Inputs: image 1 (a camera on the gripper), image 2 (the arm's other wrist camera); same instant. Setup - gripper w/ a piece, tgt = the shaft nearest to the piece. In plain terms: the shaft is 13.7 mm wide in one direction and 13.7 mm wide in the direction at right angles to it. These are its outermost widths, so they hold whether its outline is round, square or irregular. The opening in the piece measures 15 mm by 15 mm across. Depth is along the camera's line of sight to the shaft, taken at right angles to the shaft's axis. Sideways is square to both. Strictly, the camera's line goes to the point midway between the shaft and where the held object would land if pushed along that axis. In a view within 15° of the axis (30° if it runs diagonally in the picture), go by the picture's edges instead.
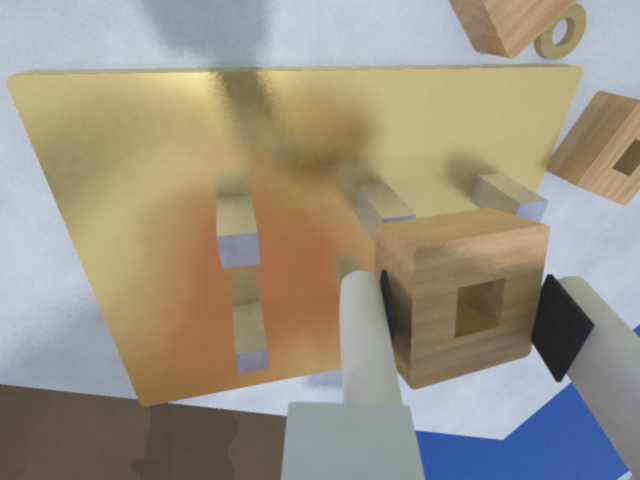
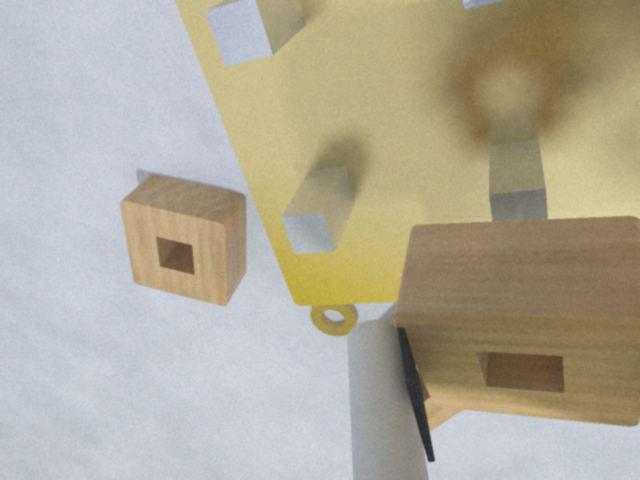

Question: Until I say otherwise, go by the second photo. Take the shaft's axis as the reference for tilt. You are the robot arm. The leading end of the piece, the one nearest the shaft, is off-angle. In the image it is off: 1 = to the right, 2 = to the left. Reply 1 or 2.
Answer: 1
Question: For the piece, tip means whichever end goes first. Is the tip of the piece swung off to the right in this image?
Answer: Yes.
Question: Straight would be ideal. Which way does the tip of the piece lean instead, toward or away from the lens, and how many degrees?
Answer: Toward the lens, 15°
